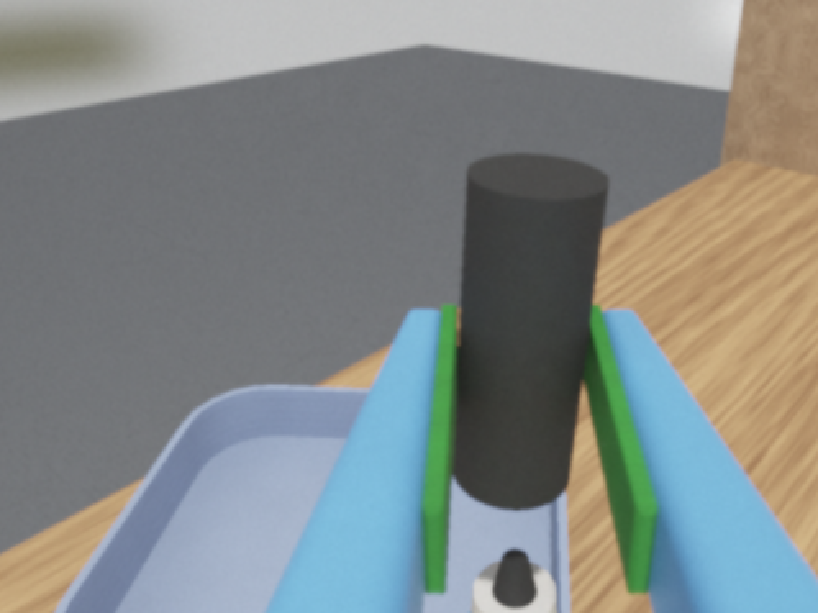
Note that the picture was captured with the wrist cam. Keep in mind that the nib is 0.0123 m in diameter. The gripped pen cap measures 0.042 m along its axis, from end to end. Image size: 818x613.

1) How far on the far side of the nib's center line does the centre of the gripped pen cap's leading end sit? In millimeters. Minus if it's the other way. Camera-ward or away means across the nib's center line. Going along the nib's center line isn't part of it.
7
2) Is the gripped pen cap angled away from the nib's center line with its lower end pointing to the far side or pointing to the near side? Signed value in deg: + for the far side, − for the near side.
0
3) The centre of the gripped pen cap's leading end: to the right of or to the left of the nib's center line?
Left
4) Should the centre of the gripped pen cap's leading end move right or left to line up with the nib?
Right
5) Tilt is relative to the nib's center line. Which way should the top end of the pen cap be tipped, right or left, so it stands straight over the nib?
It should be tipped left.
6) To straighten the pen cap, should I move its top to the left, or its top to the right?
Top to the left
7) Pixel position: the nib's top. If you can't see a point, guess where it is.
x=515, y=559
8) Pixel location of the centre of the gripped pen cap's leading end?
x=510, y=470
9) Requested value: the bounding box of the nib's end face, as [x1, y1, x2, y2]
[501, 548, 529, 570]
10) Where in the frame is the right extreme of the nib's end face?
x=529, y=559
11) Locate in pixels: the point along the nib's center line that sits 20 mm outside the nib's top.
x=518, y=435
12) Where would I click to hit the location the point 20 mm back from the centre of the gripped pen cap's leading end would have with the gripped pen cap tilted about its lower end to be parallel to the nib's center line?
x=513, y=341
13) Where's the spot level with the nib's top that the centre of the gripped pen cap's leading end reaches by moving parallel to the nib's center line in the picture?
x=509, y=522
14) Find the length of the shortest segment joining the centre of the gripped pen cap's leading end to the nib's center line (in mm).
7
